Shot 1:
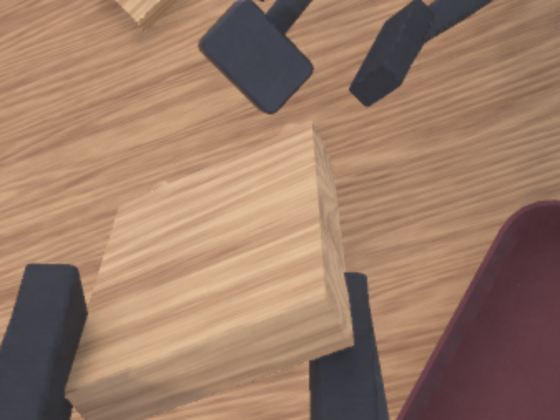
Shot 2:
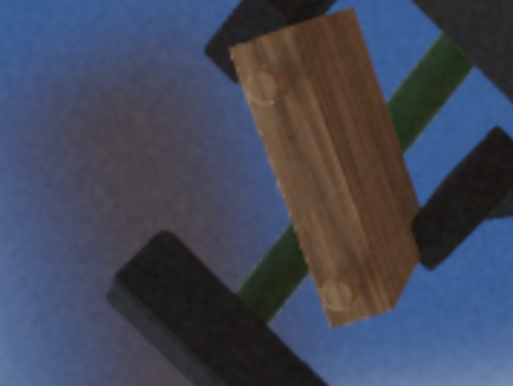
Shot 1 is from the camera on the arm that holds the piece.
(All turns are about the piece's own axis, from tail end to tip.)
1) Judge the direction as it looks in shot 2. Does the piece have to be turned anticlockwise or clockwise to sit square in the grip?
Anticlockwise
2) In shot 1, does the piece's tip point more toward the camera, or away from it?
Away
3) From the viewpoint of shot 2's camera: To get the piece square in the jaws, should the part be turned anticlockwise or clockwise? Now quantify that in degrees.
Anticlockwise, 28°
